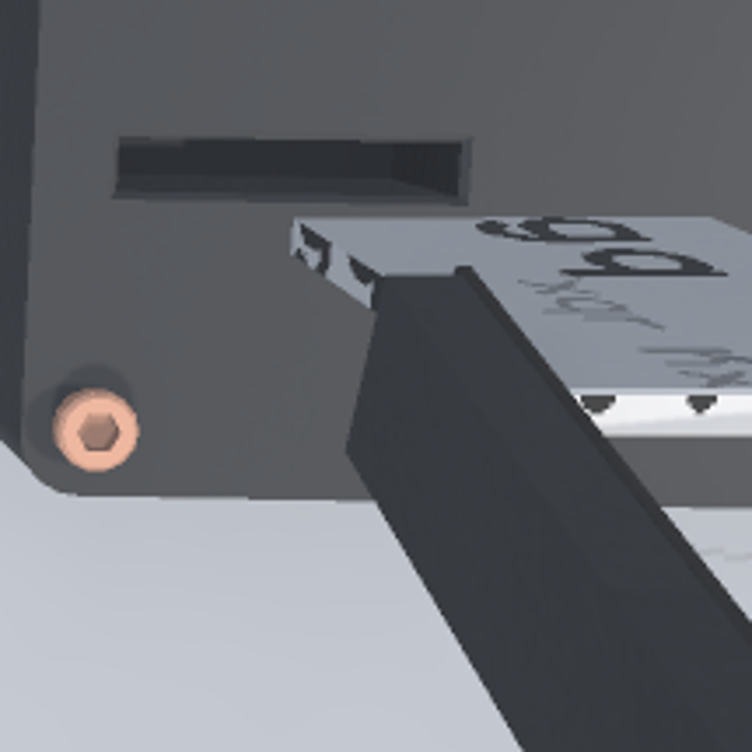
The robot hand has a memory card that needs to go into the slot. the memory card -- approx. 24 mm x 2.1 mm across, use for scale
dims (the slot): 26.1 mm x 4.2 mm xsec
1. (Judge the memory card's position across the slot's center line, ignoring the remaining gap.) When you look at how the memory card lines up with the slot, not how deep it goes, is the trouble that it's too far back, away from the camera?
No
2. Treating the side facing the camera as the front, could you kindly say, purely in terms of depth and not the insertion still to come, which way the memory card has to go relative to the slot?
Toward the back
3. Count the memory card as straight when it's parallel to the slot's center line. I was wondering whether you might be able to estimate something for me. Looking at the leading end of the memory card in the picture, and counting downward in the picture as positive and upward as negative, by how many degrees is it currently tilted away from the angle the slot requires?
-6°
